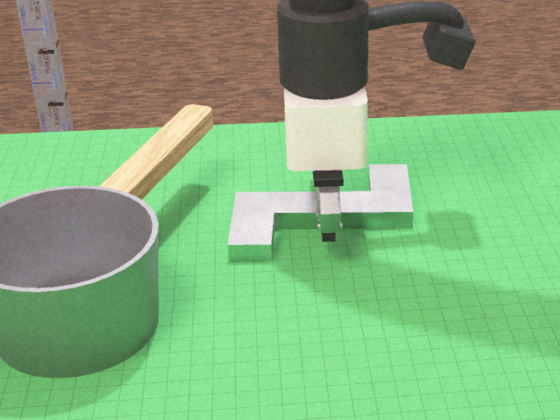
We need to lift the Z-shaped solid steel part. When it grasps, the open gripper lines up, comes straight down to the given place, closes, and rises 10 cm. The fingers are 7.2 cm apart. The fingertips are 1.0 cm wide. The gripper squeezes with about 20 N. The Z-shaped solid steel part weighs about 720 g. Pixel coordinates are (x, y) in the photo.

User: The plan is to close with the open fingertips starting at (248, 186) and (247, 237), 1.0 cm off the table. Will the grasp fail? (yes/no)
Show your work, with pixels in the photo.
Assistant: Way in: a finger hits the Z-shaped solid steel part at (253, 232).
Answer: yes
